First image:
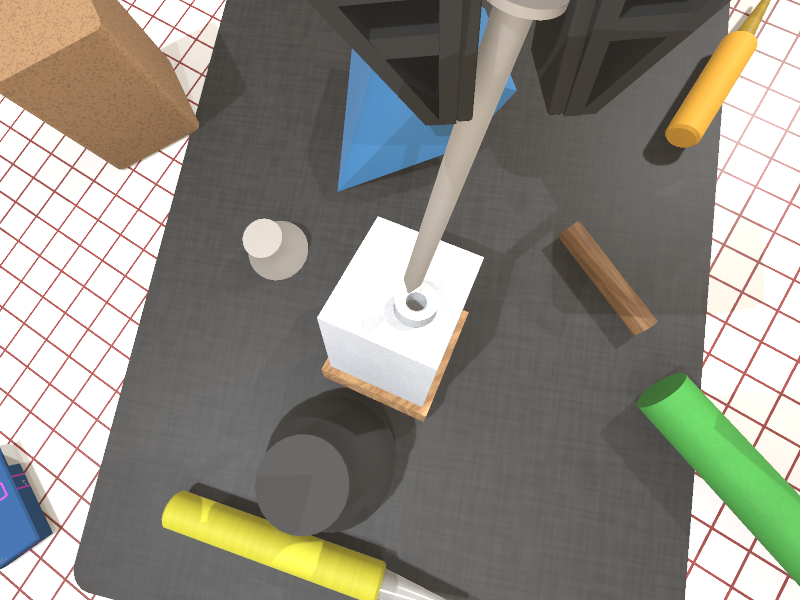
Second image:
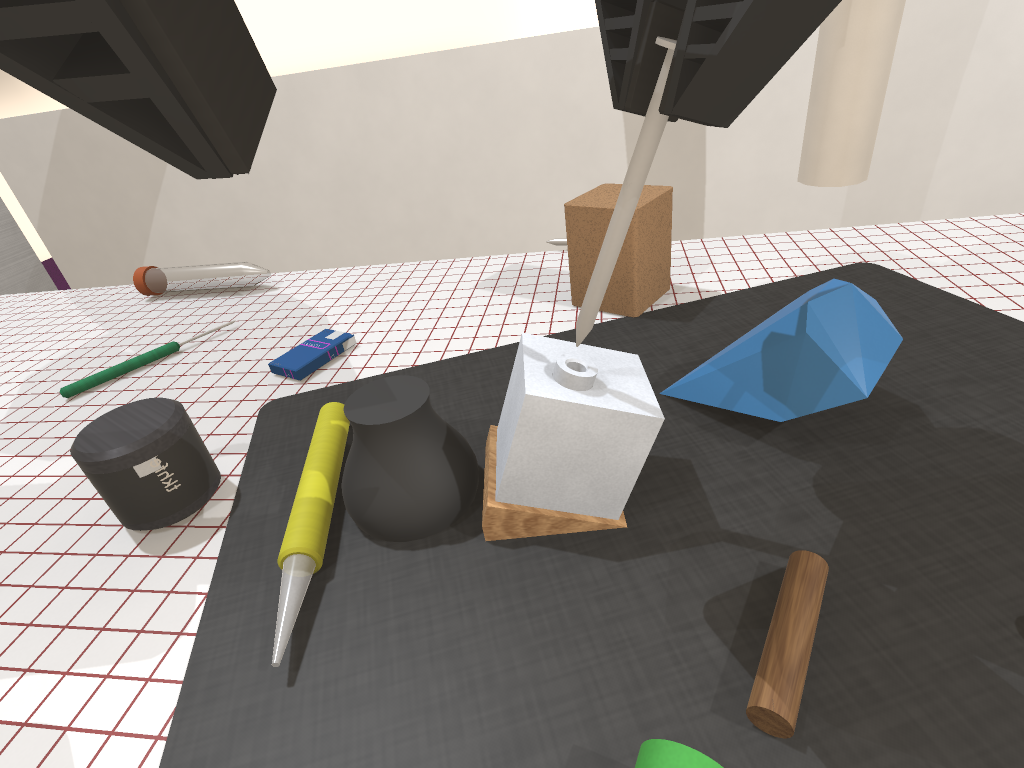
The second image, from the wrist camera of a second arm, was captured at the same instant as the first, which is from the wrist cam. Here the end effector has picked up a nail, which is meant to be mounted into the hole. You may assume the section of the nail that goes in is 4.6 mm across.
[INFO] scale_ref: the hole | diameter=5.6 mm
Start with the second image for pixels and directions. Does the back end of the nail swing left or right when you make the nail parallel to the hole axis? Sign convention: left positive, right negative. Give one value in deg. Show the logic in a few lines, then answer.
Leading end at [577, 346]
50 mm back along its center line: [641, 160]
If it were straight, that would be at [638, 154]
The difference has a component of 4.7 px right
At about 4.55 px/mm, that's 4.7 / 4.55 = 1.0 mm
Its back end leans asin(1.0 / 50) = 1° that way, so its leading end points left
=> 1
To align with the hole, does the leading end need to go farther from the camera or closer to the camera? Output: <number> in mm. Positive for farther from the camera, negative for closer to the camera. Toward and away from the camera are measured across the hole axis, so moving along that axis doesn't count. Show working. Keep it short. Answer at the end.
The second image: leading end at [577, 346], hole at [577, 365]
The first image: leading end at [408, 292], hole at [416, 300]
Let g be the gap along the axis, d the offset away from the second image's camera, and s the offset to the right in the second image
s ≈ -1.7 mm
In the second image it looks 4.9 mm out along the axis: 0.89 g + 0.47 d = 4.9
In the first image it looks -2.3 mm across the axis (right is positive): -0.88 d + 0.48 s = -2.3
Solving: g = 4.6 mm, d = 1.7 mm
=> -1.7
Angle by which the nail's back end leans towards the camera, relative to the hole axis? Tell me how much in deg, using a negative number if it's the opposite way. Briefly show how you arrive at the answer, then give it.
If it were straight, the nail would be seen about 64° from end-on
It's seen about 58° from end-on
Its back end leans 64 - 58 = 6° closer to the camera, so its leading end points farther from the camera
=> 6
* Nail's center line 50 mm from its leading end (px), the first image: [464, 143]
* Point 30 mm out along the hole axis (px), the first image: [429, 230]
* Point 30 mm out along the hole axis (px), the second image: [611, 262]
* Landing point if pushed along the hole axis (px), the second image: [572, 360]
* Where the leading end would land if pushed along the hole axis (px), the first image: [407, 300]
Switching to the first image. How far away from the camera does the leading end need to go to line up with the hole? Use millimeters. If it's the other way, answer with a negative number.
0.6
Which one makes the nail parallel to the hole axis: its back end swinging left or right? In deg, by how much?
Left, 6°
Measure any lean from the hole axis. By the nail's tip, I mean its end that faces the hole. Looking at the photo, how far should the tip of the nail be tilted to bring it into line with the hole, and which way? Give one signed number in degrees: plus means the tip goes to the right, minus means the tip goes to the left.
6°
